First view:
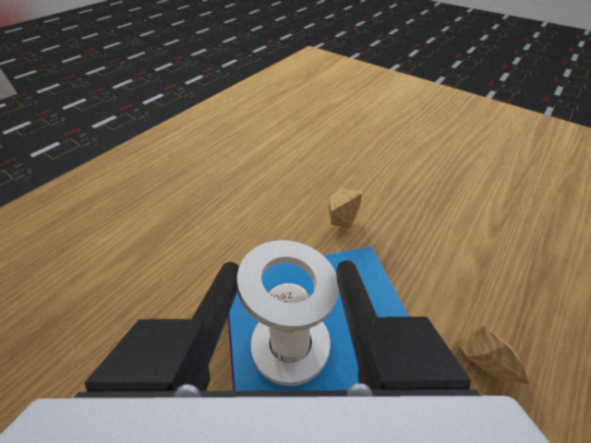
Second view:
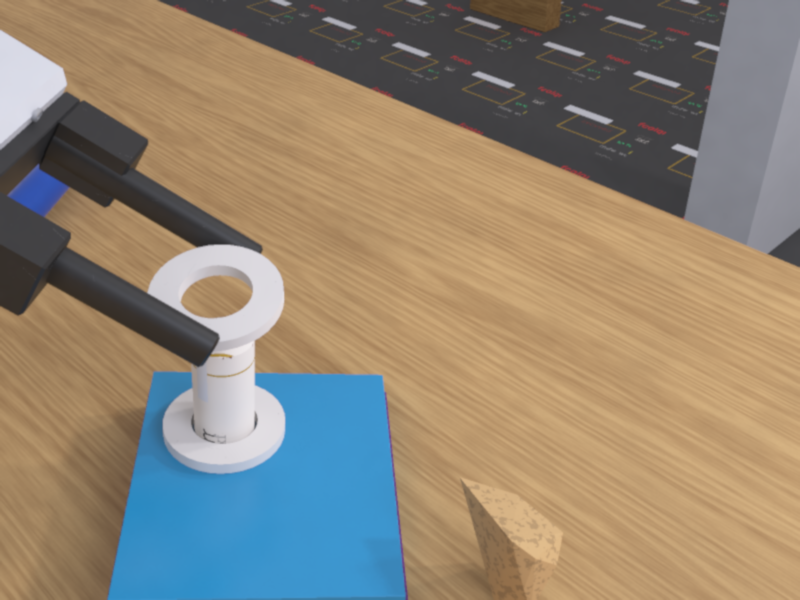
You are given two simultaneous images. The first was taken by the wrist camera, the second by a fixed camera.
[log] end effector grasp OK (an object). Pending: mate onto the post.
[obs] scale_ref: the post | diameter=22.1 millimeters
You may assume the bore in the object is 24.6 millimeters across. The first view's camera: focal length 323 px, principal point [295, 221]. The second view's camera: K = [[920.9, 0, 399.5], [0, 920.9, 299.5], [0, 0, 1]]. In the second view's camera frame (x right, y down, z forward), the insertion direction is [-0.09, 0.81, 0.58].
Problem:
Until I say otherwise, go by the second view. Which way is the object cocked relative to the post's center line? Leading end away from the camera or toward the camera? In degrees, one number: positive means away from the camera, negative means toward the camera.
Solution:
+11
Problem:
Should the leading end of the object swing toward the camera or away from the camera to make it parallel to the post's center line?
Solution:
Toward
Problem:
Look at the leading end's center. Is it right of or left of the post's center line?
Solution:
Left
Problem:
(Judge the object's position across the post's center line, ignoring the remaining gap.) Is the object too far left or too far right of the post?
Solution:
left
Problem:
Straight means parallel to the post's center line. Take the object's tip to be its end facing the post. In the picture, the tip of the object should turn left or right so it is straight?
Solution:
left
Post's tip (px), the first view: [287, 299]
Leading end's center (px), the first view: [287, 284]
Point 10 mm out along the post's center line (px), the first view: [286, 287]
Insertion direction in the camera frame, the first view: [0.02, 0.73, 0.68]
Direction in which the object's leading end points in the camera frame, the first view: [-0.18, 0.71, 0.68]
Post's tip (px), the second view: [222, 333]
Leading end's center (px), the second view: [217, 301]
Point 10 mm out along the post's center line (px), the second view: [221, 310]
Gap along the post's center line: 13.9 mm
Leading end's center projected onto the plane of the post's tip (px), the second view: [218, 333]
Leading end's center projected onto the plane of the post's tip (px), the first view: [288, 302]
